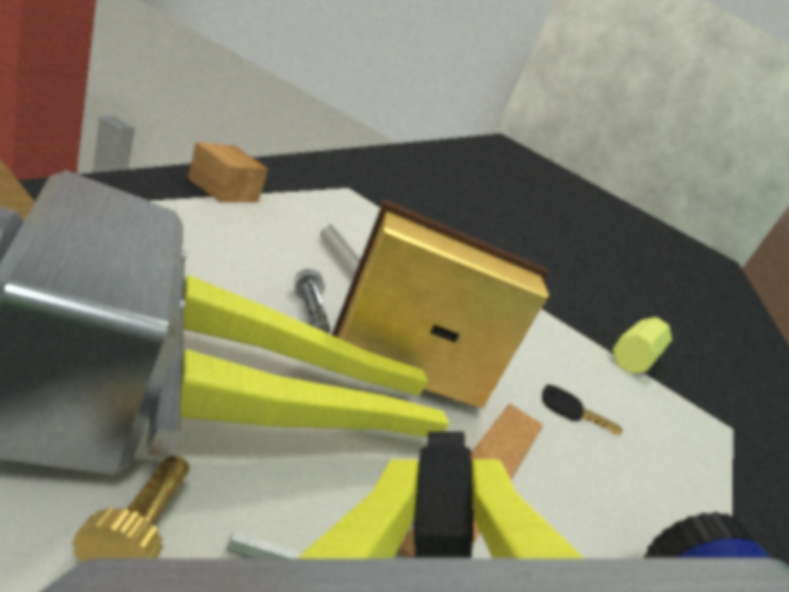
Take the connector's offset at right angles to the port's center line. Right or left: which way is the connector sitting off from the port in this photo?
left

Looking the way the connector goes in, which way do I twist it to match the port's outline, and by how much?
Clockwise, 24°

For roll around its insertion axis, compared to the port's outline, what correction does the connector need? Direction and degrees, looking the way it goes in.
Clockwise 24°

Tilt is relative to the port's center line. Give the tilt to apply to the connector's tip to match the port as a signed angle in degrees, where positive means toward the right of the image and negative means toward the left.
-3°

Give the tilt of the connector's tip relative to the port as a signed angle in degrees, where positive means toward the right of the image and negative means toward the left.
+3°

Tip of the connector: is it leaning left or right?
Right.

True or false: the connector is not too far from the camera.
True

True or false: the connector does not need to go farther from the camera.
False

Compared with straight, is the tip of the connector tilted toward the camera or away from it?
The tip is tilted 4° away from the camera.
